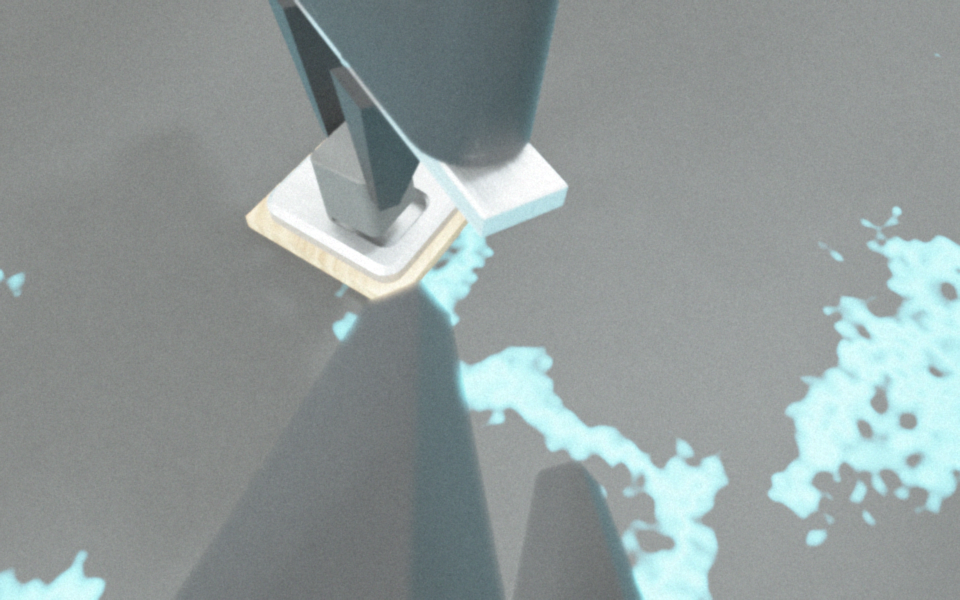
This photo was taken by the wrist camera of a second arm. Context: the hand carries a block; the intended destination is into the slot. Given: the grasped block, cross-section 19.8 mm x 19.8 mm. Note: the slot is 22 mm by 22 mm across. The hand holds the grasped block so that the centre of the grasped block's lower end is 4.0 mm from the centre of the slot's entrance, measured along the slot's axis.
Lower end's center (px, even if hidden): (371,204)
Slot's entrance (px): (378,206)
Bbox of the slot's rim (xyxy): [325, 166, 431, 249]
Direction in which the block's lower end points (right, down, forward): [0.05, 0.59, 0.81]
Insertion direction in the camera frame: [-0.04, 0.53, 0.84]
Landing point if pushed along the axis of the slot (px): (372,212)
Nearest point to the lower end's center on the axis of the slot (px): (378,197)

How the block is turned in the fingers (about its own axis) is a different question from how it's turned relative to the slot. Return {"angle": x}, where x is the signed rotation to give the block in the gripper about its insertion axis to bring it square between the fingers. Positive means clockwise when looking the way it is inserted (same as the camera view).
{"angle": 25}

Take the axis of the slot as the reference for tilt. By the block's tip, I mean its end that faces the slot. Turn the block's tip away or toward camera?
away

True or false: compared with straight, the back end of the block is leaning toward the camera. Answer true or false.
false

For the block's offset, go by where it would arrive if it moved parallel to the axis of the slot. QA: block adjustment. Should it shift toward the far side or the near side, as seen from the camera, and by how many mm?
Far side, 2.1 mm

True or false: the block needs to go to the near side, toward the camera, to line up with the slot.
False

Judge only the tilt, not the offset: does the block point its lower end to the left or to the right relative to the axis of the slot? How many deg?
Right, 5°

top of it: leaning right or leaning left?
left

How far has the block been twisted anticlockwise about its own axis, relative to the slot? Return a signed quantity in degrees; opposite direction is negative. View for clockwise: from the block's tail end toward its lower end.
0

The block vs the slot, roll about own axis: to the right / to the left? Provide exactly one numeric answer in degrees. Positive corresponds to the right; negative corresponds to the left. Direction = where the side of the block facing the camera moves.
0
